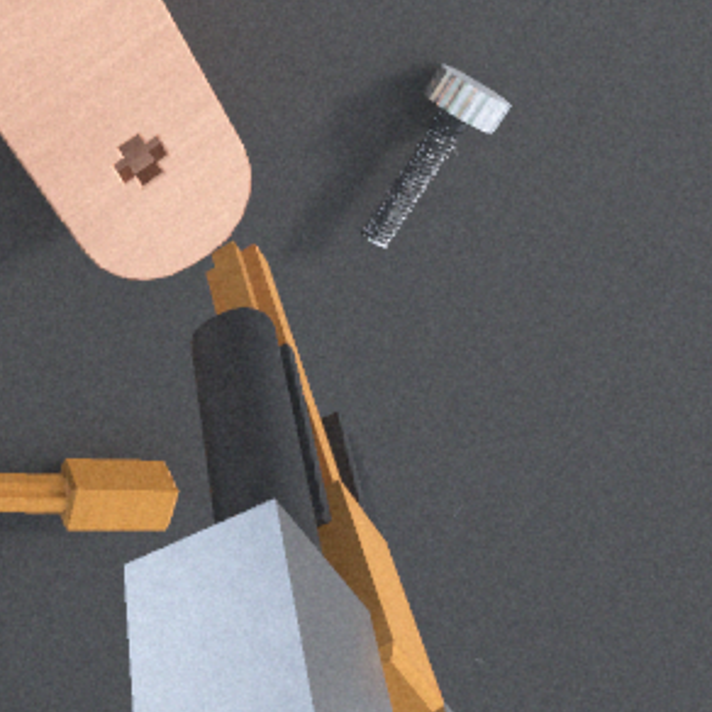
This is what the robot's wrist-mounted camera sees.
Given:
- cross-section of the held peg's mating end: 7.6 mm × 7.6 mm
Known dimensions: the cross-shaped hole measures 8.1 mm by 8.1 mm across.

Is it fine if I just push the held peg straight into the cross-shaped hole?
Not yet. Swing the held peg's back end 9.7 degrees right, pivoting on its tip. Roll it 3.6 degrees clockwise, as seen from its back end. Move the held peg 0.0033 m left and 0.0005 m down in the image. Then guide it straight in.
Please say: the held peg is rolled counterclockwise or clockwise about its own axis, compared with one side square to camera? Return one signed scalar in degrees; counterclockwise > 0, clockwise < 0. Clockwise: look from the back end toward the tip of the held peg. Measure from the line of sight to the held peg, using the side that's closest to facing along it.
15.7
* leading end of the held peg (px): [235, 266]
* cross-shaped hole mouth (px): [141, 161]
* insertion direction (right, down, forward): [-0.21, -0.60, 0.77]
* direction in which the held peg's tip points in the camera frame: [-0.04, -0.64, 0.77]
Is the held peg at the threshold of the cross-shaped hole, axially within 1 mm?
no
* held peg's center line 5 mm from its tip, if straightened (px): [248, 284]
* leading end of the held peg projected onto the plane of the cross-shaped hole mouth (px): [161, 156]
